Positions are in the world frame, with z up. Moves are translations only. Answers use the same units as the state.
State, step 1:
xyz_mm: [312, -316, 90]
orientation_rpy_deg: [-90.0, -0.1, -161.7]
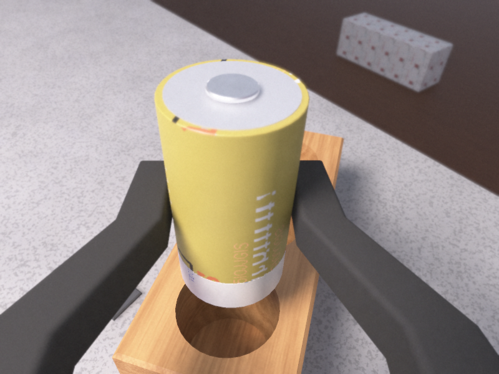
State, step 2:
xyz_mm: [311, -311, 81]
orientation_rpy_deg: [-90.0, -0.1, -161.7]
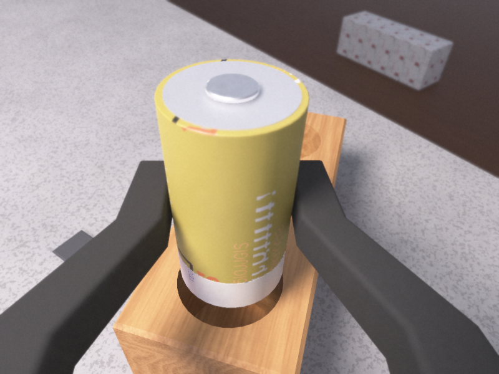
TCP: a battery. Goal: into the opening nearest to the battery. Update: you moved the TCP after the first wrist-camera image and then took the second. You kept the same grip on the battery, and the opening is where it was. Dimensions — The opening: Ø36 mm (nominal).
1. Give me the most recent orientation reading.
[-90.0, -0.1, -161.7]

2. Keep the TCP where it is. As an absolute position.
[311, -311, 81]

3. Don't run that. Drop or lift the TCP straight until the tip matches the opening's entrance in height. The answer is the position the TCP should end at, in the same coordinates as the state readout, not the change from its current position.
[311, -311, 72]
